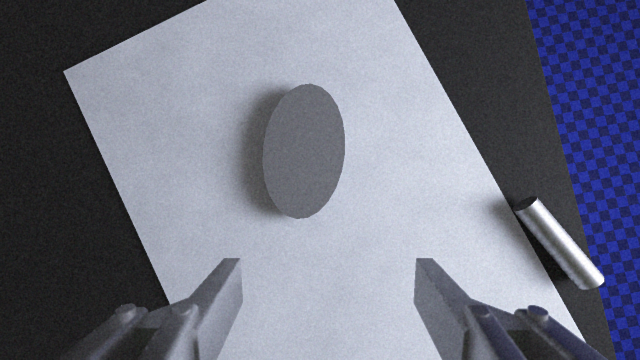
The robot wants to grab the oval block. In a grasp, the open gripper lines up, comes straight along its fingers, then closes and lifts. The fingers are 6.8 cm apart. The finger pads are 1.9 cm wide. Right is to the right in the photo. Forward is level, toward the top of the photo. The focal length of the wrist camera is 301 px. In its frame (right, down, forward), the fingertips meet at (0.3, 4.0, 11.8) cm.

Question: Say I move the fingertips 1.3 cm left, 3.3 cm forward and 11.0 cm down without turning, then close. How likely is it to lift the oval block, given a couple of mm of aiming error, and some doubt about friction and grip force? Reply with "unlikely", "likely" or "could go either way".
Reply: unlikely

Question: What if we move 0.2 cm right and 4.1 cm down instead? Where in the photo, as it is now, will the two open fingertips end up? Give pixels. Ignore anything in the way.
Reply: (266, 260) and (395, 260)

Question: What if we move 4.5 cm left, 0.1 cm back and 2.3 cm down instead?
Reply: (161, 269) and (304, 269)

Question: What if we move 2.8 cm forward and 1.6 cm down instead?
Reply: (252, 208) and (402, 208)
